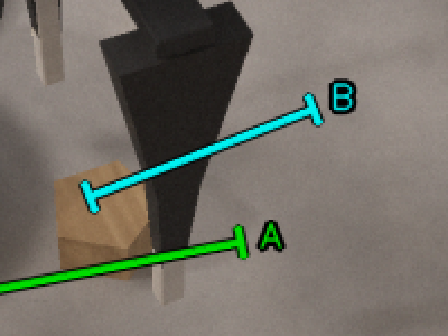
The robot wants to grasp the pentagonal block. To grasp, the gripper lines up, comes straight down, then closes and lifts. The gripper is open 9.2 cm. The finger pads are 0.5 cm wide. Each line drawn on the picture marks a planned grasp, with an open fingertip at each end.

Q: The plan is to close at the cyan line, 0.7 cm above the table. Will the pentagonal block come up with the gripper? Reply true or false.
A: false
